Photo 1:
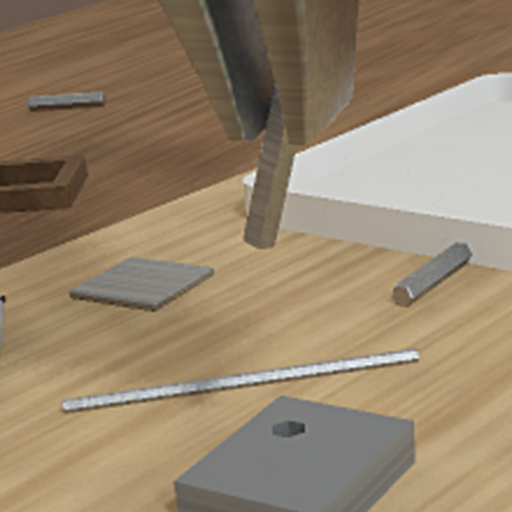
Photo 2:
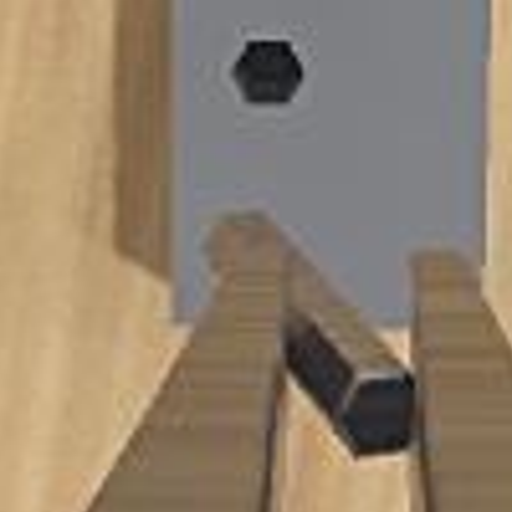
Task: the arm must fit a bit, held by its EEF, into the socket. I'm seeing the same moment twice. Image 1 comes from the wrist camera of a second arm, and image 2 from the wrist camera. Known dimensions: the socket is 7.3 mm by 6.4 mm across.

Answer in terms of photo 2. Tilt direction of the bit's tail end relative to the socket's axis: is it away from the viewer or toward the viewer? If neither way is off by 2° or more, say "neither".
Toward
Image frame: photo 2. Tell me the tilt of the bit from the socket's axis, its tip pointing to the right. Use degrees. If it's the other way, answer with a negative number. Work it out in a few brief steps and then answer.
Tip at (240, 246)
30 mm back along its center line: (365, 395)
If it were straight, that would be at (212, 417)
The difference has a component of 148.6 px to the right
At about 15.85 px/mm, that's 148.6 / 15.85 = 9.4 mm
Its tail end leans asin(9.4 / 30) = 18° that way, so its tip points to the left
Final answer: -18
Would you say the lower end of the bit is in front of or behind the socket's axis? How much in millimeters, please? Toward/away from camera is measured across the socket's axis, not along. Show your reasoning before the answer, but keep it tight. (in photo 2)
Photo 2: tip at (240, 246), socket at (268, 73)
Photo 1: tip at (258, 241), socket at (288, 429)
Let g be the gap along the axis, d the offset away from photo 2's camera, and s the offset to the right in photo 2
s ≈ 0.0 mm
In photo 2 it looks 13.3 mm out along the axis: 0.28 g + 0.96 d = 13.3
In photo 1 it looks 33.4 mm out along the axis: 0.89 g - 0.34 d - 0.31 s = 33.4
Solving: g = 38.5 mm, d = 2.6 mm
Final answer: Behind, 2.6 mm
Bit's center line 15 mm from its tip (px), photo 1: (275, 162)
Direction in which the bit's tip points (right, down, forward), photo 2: [-0.32, -0.11, 0.94]
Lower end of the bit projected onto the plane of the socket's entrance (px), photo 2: (263, 101)
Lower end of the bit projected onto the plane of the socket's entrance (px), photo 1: (278, 435)
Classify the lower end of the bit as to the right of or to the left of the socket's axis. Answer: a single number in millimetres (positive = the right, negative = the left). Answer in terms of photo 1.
-1.9
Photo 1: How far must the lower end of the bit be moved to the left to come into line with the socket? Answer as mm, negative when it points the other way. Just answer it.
-1.9
